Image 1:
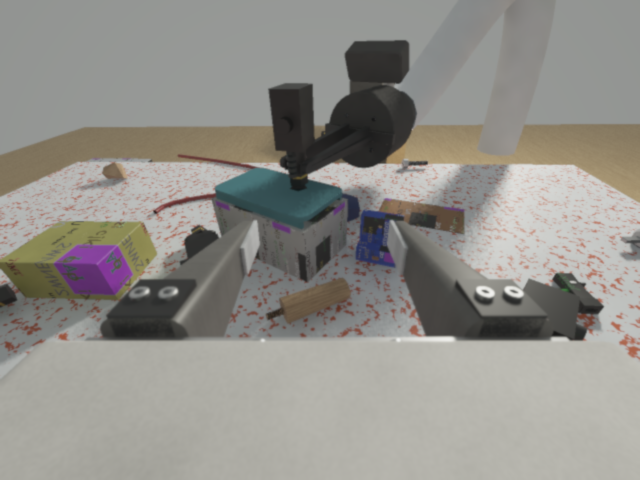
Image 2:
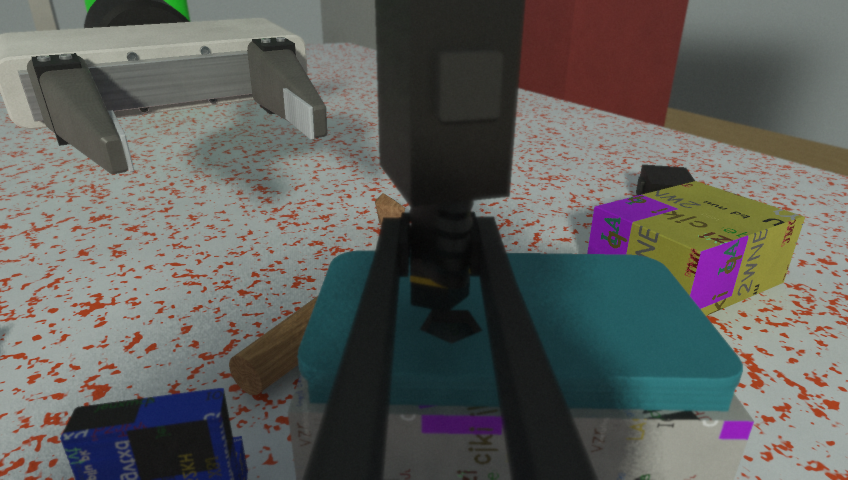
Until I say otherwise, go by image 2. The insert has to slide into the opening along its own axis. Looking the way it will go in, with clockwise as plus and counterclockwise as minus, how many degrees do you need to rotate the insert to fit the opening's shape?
+18°
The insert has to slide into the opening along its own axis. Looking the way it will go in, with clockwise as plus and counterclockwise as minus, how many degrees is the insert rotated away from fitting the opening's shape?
-18°
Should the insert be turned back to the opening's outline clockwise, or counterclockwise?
clockwise
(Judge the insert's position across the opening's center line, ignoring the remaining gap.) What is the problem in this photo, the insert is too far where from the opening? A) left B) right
A
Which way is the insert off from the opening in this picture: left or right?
left
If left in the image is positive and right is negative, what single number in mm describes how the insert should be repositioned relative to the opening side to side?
-4.0 mm
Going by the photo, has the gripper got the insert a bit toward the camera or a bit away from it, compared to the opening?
A bit away from the camera, 3.8 mm.
